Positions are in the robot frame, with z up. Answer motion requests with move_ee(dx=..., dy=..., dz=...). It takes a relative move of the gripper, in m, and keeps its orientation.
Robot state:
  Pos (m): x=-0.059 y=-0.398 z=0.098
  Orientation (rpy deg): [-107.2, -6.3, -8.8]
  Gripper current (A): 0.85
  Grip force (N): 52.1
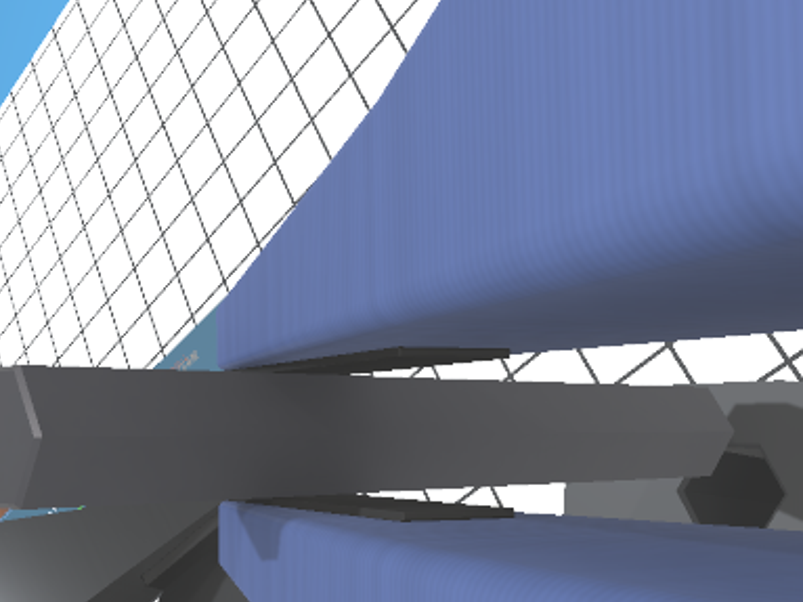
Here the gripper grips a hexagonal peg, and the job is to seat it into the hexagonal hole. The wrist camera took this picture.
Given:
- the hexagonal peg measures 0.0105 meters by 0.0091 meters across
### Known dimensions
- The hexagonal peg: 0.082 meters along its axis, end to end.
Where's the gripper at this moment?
x=-0.059 y=-0.398 z=0.098
